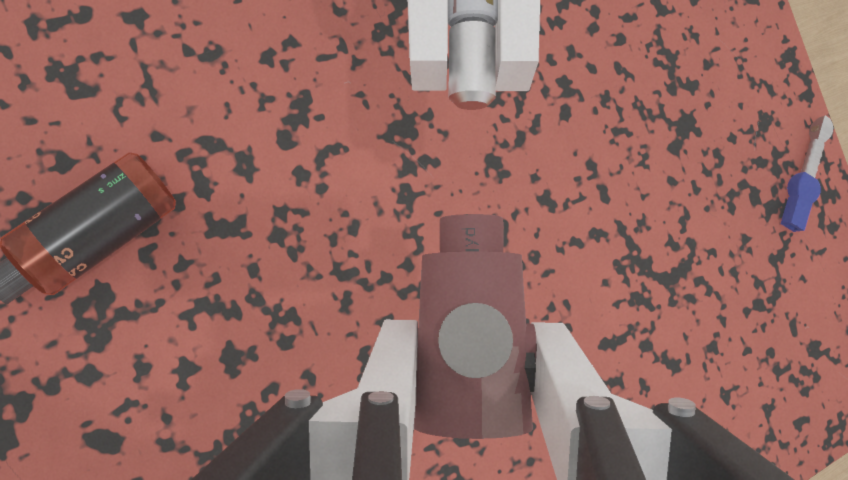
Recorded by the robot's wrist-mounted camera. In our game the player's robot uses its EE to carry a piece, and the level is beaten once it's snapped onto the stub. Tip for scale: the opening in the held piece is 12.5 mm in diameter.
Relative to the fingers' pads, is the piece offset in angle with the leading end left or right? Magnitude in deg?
1 degree left

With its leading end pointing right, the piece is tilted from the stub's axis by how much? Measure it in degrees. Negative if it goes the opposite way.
-1

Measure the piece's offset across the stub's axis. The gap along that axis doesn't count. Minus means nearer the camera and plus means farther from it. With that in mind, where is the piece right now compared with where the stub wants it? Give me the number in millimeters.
+4.8 mm

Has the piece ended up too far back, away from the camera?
Yes
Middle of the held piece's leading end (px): (471, 218)
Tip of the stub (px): (472, 105)
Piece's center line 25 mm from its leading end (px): (472, 319)
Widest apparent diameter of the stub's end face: 31 px
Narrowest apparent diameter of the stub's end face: 9 px
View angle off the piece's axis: 83 degrees
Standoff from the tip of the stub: 0.0273 m
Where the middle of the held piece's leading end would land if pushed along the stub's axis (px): (471, 111)
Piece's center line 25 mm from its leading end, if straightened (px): (471, 319)
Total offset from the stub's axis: 0.0048 m
